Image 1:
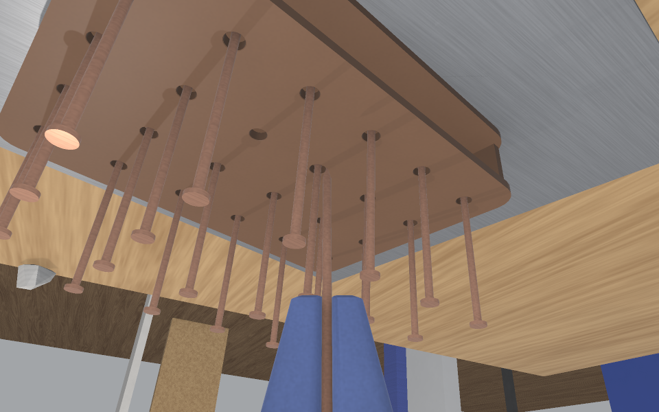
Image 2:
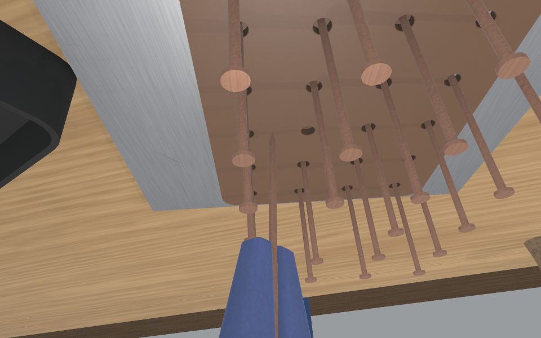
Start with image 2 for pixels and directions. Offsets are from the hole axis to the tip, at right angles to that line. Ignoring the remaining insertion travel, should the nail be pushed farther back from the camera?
Yes.
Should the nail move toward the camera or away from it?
away
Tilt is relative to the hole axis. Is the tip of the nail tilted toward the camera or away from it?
away
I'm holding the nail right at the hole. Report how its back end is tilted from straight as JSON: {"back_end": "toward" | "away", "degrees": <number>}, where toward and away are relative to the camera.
{"back_end": "toward", "degrees": 2}
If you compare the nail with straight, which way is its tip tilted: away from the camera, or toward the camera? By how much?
Away from the camera, 2 degrees
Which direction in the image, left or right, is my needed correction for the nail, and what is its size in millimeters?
Right, 12.3 mm
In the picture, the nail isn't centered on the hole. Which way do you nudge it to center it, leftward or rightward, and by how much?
Rightward, 12.3 mm
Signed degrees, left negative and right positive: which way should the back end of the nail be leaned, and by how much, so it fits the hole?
+4°
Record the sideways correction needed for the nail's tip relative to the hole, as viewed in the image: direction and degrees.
Left, 4°
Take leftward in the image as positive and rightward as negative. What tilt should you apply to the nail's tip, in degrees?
4°
